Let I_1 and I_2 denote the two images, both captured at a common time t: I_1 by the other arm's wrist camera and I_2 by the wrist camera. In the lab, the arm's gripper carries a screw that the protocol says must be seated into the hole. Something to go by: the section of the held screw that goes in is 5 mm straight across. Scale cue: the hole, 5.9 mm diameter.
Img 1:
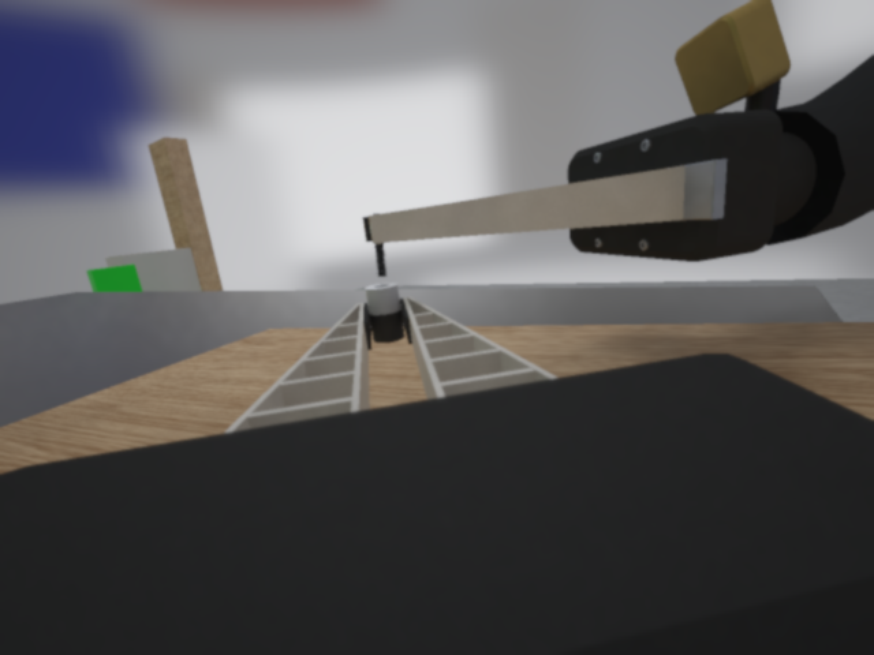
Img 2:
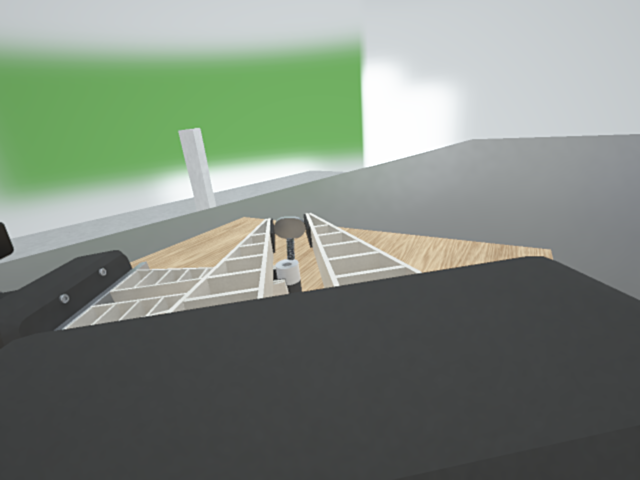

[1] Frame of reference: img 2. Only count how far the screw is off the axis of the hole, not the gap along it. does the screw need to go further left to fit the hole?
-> yes

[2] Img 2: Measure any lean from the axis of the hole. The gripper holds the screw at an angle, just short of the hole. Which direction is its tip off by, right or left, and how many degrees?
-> Left, 5 degrees

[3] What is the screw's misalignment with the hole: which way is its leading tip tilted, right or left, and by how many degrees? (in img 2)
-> Left, 5 degrees

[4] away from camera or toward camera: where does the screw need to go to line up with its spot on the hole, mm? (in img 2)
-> away from camera, 1.5 mm

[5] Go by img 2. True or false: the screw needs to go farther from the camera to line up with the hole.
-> True

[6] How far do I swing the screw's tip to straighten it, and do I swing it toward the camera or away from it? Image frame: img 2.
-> 3°, toward the camera

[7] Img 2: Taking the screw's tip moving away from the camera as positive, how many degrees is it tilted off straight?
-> 3°
